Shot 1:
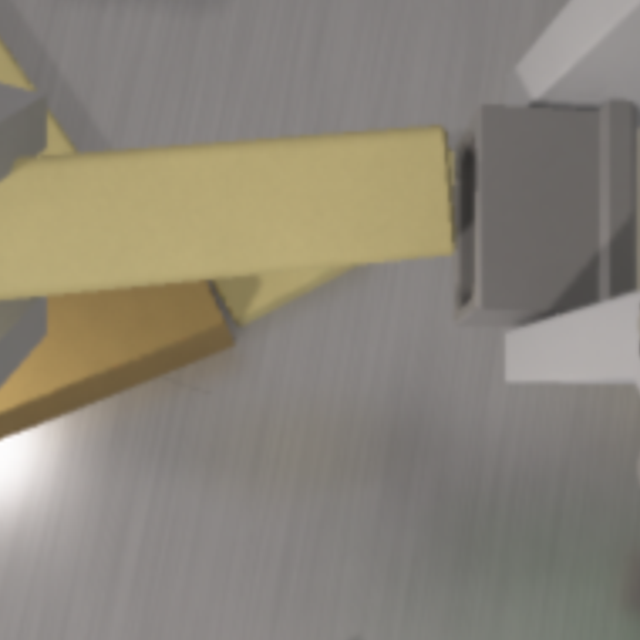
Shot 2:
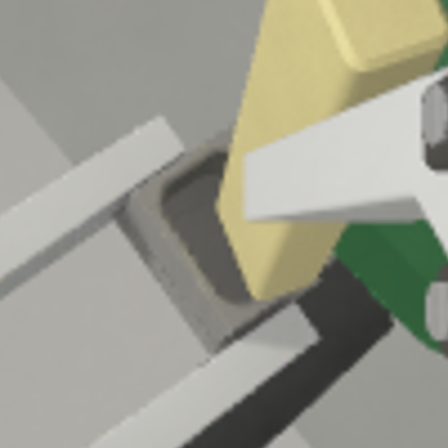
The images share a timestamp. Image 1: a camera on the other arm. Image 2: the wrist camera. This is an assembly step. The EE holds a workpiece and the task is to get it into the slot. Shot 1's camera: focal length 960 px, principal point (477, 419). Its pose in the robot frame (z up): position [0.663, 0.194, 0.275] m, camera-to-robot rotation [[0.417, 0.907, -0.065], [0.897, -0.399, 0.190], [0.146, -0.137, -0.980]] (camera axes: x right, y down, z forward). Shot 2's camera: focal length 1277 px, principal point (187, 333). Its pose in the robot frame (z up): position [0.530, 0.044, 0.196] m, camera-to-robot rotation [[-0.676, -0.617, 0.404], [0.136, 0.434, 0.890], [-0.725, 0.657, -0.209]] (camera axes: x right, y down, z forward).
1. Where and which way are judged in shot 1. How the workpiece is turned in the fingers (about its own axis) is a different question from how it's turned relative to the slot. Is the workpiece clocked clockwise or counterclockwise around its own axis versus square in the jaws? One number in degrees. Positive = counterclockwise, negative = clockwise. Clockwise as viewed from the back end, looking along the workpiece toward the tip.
19
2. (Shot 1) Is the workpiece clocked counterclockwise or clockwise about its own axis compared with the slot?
Clockwise
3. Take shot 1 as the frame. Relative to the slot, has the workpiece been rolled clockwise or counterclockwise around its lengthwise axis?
Clockwise
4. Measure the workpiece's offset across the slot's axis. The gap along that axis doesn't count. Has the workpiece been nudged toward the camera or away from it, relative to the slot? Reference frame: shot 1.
Away from it
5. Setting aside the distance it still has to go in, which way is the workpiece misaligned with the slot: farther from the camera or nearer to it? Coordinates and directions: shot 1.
Farther
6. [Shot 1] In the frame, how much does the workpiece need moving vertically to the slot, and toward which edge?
5 mm, toward the bottom edge
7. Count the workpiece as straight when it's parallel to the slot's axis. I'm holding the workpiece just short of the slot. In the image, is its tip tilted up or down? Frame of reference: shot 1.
Up
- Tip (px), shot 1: (447, 189)
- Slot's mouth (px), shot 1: (464, 222)
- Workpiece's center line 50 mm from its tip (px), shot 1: (116, 219)
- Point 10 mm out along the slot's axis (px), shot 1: (400, 219)
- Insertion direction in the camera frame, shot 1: [0.98, 0.01, 0.19]
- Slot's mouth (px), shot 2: (234, 225)
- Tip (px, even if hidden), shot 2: (266, 241)
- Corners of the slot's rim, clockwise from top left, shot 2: (151, 194), (232, 140), (315, 256), (235, 313)
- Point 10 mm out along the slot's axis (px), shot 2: (243, 213)
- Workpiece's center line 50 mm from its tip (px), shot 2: (311, 123)
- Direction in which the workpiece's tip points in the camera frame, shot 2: [-0.06, 0.24, 0.97]
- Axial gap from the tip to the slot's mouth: 2 mm
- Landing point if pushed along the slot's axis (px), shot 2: (263, 244)
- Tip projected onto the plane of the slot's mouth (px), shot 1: (462, 190)
